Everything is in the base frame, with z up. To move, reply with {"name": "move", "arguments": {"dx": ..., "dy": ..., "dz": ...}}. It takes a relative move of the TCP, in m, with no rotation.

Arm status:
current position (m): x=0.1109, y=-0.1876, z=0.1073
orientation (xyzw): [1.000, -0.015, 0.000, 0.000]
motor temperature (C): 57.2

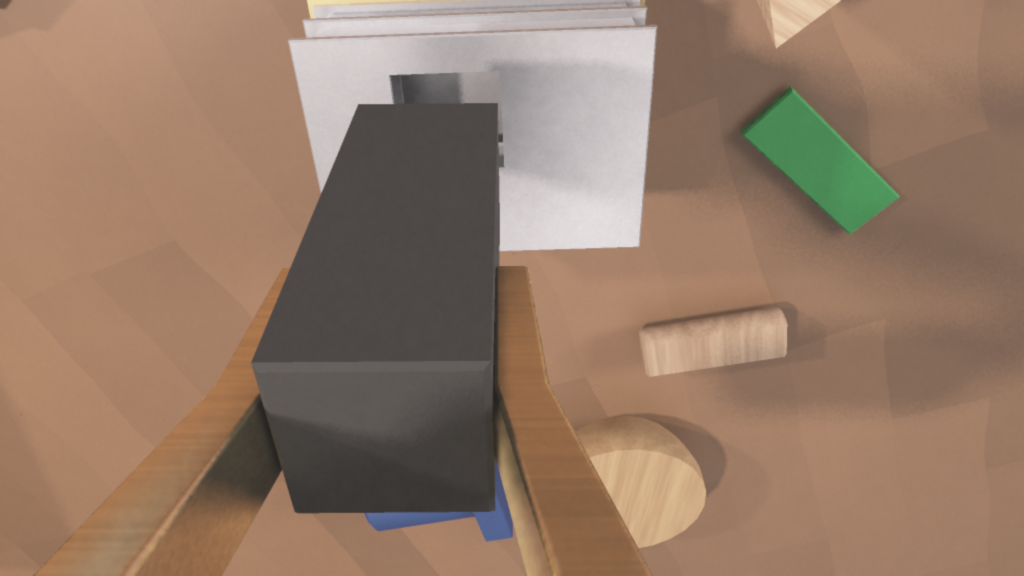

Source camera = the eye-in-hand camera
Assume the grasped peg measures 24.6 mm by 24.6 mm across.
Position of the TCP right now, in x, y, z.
x=0.1109, y=-0.1876, z=0.1073

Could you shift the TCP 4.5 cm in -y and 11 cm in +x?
{"name": "move", "arguments": {"dx": 0.1100, "dy": -0.0450, "dz": 0.0000}}

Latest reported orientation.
[1.000, -0.015, 0.000, 0.000]
